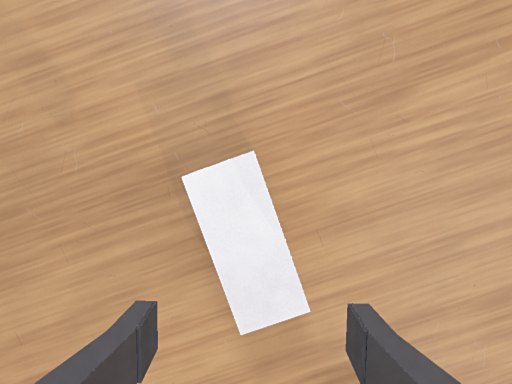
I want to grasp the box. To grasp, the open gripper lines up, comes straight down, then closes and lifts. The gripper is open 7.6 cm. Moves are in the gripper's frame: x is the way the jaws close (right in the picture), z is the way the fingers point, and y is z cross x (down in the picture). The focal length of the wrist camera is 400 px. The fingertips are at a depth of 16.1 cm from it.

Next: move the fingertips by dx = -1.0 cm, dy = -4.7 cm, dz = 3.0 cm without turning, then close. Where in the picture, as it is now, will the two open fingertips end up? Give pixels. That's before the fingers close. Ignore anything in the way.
(150, 199) and (313, 201)

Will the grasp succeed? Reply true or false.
false
